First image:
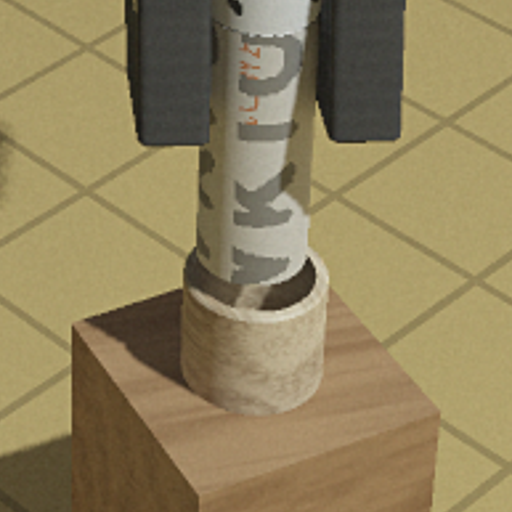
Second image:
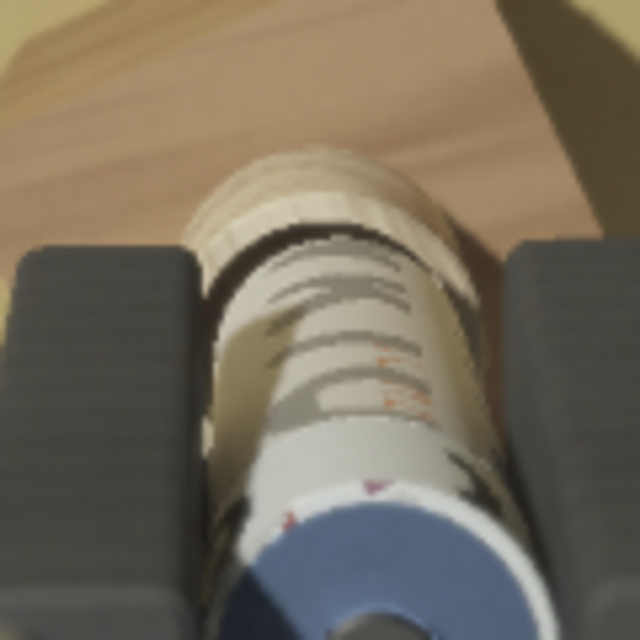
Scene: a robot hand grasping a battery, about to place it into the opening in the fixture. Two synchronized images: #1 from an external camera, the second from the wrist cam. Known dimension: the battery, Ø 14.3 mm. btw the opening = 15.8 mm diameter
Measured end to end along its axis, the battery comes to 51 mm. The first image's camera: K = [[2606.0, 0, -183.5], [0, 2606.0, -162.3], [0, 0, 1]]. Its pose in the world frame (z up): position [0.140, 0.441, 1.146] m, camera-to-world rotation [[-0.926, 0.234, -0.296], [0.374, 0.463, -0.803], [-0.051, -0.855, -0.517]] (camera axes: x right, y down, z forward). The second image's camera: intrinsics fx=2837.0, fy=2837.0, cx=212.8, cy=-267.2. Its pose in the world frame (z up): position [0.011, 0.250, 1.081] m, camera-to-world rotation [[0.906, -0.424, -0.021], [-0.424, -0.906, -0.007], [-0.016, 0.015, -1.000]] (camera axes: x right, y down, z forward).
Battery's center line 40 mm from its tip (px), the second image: (368, 585)
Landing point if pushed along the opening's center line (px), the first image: (250, 274)
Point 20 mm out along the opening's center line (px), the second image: (334, 447)
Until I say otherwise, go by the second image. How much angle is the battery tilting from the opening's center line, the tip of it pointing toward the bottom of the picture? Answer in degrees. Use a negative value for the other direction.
0
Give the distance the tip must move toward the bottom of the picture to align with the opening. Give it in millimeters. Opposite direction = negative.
0.5
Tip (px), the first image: (251, 251)
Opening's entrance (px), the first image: (255, 271)
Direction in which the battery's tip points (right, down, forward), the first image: [0.05, 0.85, 0.52]
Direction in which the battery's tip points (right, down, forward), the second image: [0.02, -0.02, 1.00]
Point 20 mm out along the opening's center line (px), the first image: (261, 151)
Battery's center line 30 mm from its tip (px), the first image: (259, 65)
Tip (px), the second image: (341, 362)
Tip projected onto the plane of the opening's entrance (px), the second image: (339, 346)
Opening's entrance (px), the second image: (325, 355)
